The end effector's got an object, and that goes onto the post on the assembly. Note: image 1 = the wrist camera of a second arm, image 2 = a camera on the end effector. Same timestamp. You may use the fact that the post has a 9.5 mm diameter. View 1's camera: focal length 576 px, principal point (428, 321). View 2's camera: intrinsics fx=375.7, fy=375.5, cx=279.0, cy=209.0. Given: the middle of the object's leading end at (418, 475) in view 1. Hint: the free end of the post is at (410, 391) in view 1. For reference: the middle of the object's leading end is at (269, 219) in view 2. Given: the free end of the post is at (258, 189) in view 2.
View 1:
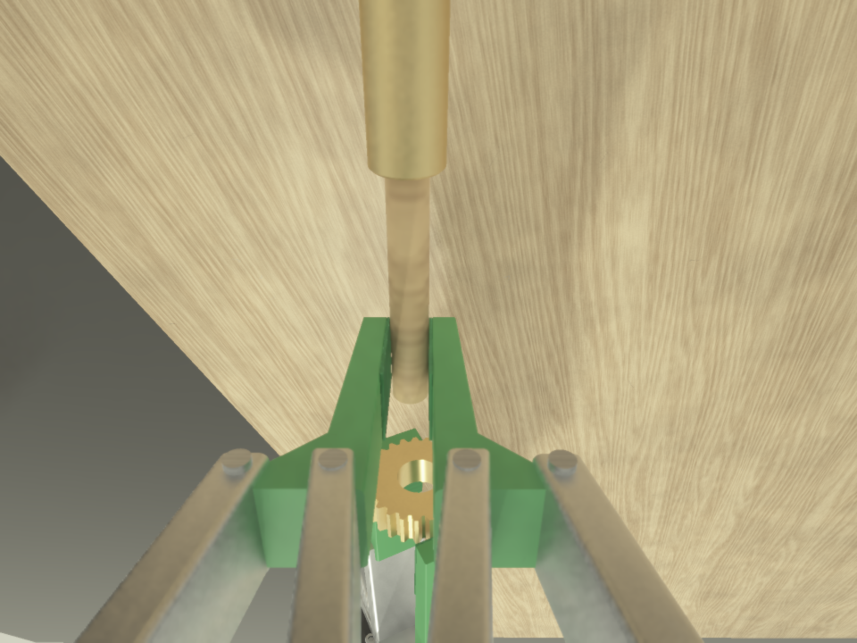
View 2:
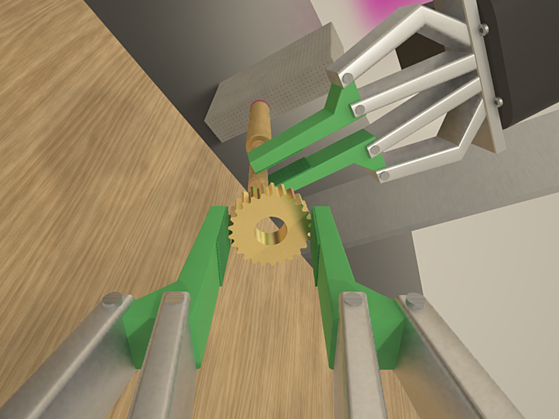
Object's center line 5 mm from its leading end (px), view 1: (419, 487)
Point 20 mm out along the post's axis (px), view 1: (411, 444)
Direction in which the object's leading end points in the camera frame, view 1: [-0.02, -0.85, -0.53]
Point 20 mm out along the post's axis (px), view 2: (257, 209)
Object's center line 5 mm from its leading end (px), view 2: (270, 225)
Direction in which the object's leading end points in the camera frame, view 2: [-0.09, -0.46, 0.88]
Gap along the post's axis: 2.84 cm
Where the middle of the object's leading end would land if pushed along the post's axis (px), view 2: (268, 189)
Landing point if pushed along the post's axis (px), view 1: (418, 402)
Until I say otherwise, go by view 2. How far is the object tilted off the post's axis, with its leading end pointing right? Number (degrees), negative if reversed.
-3.0
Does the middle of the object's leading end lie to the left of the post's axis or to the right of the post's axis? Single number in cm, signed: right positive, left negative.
0.47
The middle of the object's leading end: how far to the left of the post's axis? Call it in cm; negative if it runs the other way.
-0.47
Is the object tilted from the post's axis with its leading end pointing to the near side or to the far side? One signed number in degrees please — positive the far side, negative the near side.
0.1
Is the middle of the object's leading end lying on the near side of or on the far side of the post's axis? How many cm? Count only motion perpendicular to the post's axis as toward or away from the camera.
Far side, 0.01 cm
